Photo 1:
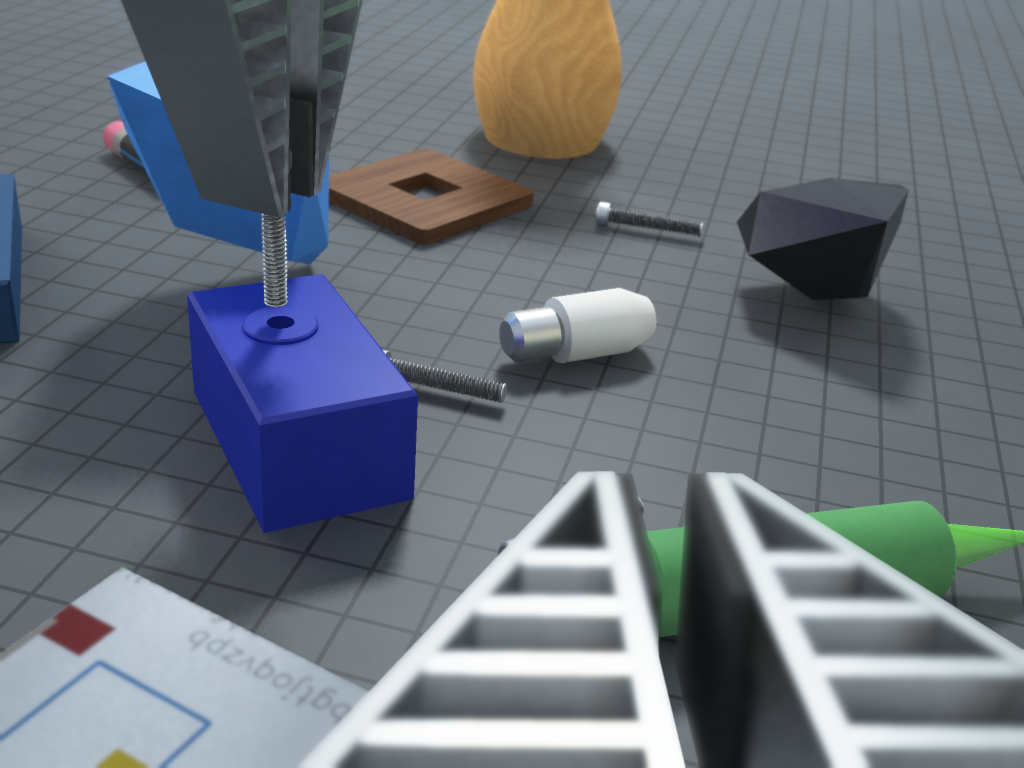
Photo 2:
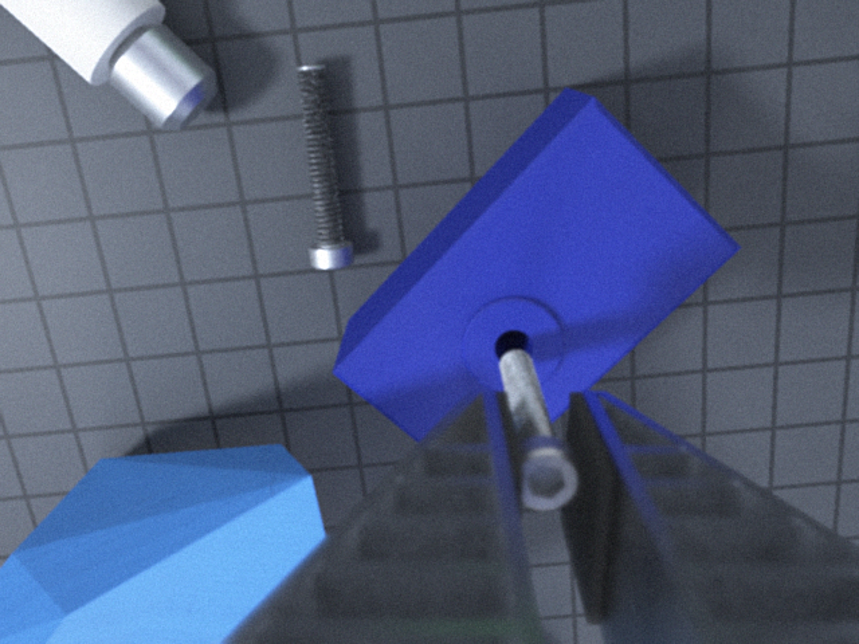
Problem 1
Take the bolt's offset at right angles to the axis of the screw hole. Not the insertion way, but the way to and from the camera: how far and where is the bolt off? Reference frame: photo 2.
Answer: 1.0 mm too far from the camera

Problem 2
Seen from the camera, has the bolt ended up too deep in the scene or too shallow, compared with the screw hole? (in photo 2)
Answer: Too deep

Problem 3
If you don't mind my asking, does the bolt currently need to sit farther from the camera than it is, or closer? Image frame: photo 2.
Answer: closer
